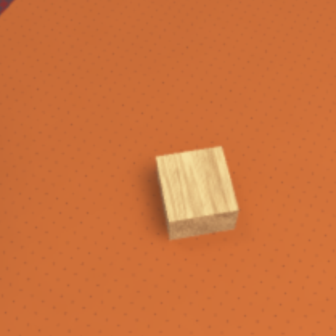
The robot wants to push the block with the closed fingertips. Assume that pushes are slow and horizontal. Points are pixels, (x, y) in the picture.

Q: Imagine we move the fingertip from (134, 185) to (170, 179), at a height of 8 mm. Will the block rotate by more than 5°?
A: Yes.
